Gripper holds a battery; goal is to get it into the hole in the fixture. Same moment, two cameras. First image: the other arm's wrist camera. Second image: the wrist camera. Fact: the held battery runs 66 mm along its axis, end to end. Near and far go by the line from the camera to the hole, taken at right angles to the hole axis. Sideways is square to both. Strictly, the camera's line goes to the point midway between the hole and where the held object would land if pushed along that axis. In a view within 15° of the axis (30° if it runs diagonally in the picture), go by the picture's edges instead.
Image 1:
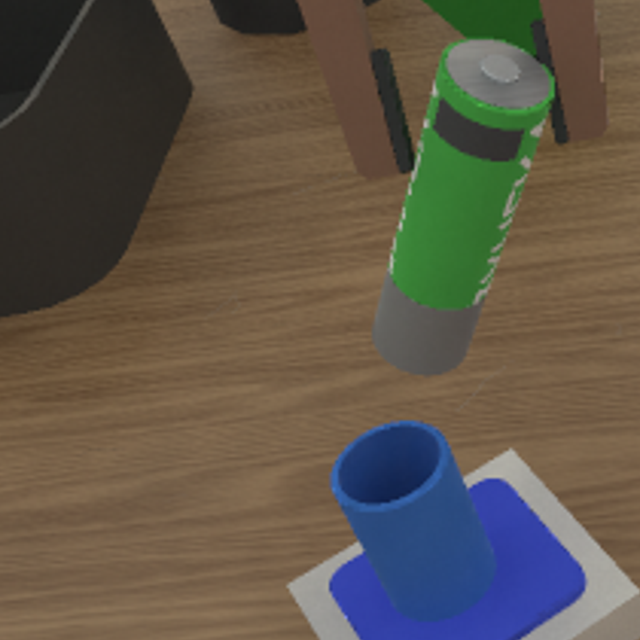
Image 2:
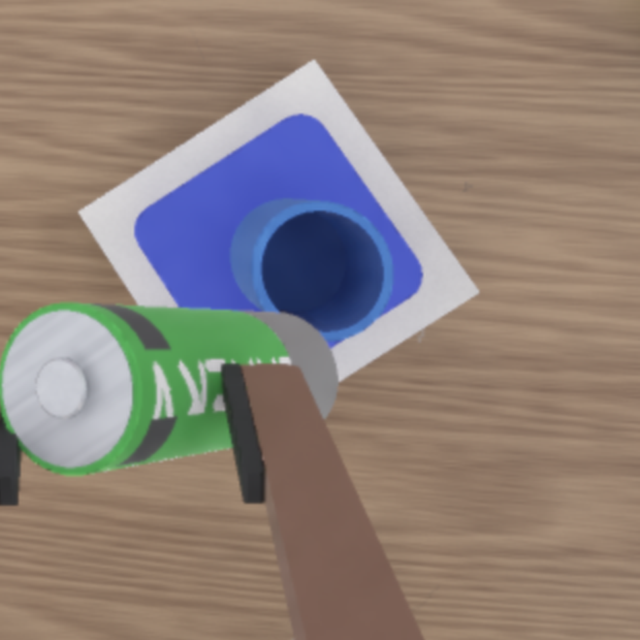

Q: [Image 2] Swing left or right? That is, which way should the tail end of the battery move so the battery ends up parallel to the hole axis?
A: Right

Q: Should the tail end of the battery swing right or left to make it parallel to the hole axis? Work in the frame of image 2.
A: Right

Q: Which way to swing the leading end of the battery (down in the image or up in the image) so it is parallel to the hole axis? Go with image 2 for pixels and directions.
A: Up

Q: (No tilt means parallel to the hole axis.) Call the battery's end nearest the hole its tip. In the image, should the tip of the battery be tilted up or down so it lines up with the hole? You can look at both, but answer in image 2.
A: up

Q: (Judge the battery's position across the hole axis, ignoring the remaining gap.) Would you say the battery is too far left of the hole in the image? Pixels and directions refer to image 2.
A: Yes

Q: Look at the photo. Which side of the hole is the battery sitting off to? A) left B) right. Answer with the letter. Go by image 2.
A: A

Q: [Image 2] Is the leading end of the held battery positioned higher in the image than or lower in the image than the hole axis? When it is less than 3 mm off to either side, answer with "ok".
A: Lower
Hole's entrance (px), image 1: (389, 463)
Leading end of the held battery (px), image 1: (420, 339)
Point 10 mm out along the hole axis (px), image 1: (372, 428)
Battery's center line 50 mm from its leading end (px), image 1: (477, 144)
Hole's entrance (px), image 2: (322, 270)
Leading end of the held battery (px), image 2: (279, 373)
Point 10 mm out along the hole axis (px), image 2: (333, 275)
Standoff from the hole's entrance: 17.7 mm
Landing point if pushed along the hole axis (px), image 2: (264, 357)
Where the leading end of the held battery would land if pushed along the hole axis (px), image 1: (446, 403)

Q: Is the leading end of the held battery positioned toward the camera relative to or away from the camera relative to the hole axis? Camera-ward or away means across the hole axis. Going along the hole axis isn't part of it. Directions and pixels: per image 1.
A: Away

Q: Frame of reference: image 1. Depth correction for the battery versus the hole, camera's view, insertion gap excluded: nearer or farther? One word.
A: nearer
